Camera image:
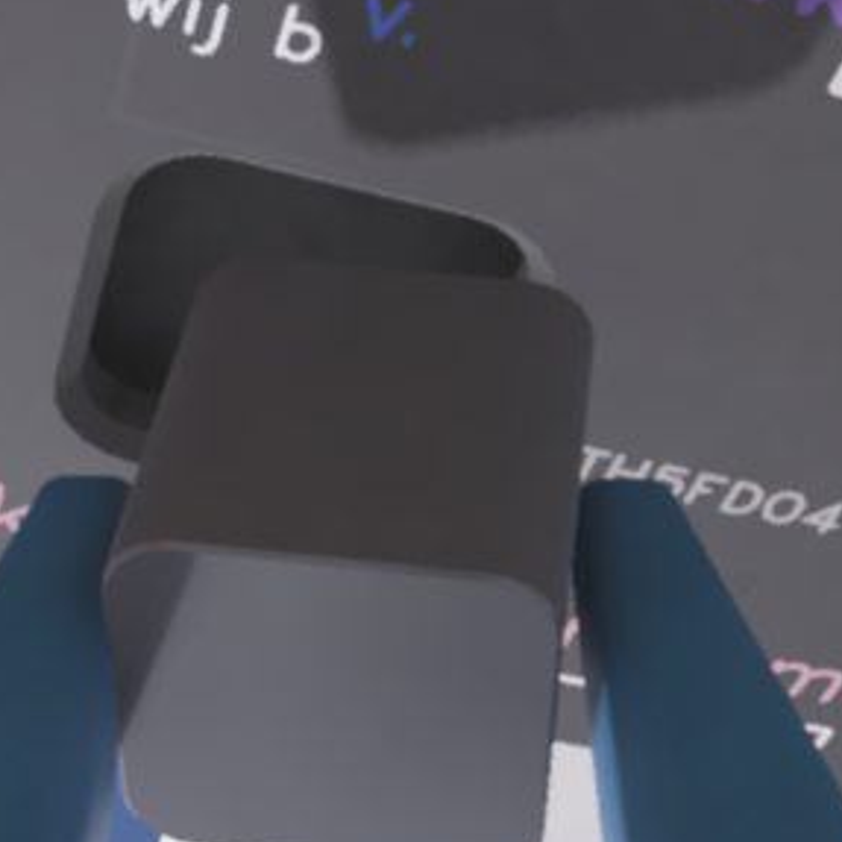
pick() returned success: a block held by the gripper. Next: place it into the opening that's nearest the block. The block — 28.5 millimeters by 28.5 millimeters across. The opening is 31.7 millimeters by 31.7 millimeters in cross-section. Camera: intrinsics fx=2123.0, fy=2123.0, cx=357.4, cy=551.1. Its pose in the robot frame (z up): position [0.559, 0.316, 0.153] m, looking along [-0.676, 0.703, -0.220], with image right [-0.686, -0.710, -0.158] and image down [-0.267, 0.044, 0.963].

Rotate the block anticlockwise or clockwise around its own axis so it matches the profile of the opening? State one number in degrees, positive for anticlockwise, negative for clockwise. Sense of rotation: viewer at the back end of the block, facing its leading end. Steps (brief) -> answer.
Across its leading end, its midline runs from [202, 406] to [584, 442]
Matched to the opening, that would run from [207, 364] to [572, 482]
So it's rolled about 16° anticlockwise
=> -16
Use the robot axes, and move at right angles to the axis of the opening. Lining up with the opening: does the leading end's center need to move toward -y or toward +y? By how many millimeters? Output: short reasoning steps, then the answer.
Move to the right ≈ -7.6 mm, along [-0.71, -0.70, -0.10]
Move further from the camera ≈ 4.6 mm, along [-0.66, 0.61, 0.43]
y: -7.6 × -0.7 + 4.6 × 0.61 = 8.1 mm
=> 8.1 mm +y
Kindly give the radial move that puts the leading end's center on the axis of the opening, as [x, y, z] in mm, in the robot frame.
[2.3, 8.2, 2.7]
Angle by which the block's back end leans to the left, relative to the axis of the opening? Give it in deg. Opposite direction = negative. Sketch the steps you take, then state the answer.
Leading end at [391, 424]
30 mm back along its center line: [330, 721]
If it were straight, that would be at [375, 767]
The difference has a component of 49.3 px to the left
At about 15.49 px/mm, that's 49.3 / 15.49 = 3.2 mm
Its back end leans asin(3.2 / 30) = 6° that way, so its leading end points to the right
=> 6
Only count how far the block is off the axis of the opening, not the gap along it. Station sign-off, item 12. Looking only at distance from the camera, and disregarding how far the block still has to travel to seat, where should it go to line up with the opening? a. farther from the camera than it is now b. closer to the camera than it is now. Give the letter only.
a
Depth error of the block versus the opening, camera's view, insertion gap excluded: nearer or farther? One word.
nearer
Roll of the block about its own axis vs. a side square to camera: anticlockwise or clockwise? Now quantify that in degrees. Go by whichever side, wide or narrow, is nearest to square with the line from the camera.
8° anticlockwise
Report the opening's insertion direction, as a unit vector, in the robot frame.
[-0.24, 0.37, -0.90]
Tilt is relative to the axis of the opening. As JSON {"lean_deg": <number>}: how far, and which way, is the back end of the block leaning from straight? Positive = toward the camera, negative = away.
{"lean_deg": 8}
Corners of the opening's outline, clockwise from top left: [138, 155], [554, 254], [429, 510], [65, 433]
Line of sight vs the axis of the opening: 46°
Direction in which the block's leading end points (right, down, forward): [0.14, -0.68, 0.72]
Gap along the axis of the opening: 11.5 mm
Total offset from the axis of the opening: 8.9 mm
